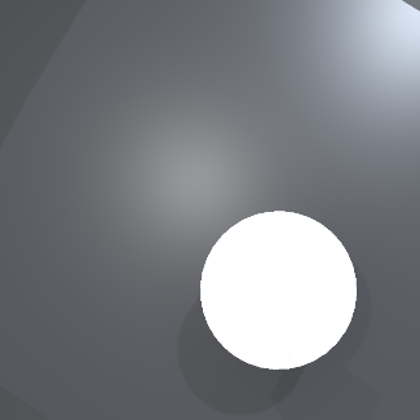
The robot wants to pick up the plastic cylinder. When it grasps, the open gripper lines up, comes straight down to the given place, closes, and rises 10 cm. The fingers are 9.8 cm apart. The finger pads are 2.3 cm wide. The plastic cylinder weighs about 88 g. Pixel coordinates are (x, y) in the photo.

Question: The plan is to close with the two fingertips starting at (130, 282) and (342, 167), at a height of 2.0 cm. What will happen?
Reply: It slips out as the fingers close.
